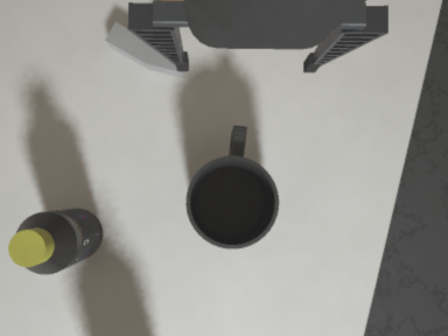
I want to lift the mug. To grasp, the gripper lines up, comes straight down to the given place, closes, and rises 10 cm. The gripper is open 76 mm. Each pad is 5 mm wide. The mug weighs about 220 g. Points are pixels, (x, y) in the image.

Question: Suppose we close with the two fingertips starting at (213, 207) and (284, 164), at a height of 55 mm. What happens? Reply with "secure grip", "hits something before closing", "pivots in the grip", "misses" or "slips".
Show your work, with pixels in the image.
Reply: Way in: clear.
The fingers overlap it by 34 mm from their tips.
Width at the pads: 3 mm
Once gripped, the pads press on it head-on.
Weight: about 220 g
Center of mass: (231, 195), 33 mm horizontally from the middle of where it's gripped
The pads can hold that.
Answer: secure grip
